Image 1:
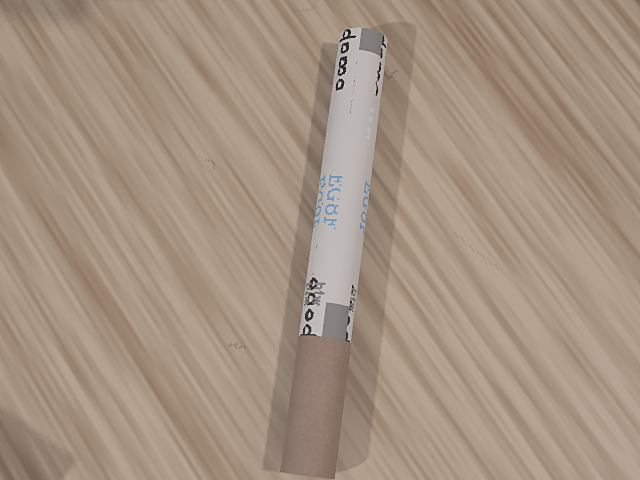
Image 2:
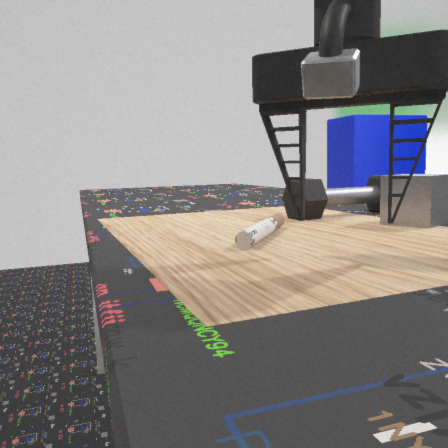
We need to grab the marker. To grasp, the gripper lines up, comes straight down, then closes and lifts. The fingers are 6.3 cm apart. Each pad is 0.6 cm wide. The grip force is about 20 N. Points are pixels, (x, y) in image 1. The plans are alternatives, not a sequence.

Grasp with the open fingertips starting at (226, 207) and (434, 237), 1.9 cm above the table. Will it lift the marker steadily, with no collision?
No.

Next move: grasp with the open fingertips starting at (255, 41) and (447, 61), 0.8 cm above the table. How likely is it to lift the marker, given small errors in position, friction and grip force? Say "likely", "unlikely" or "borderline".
likely

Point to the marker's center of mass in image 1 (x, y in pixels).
(336, 245)
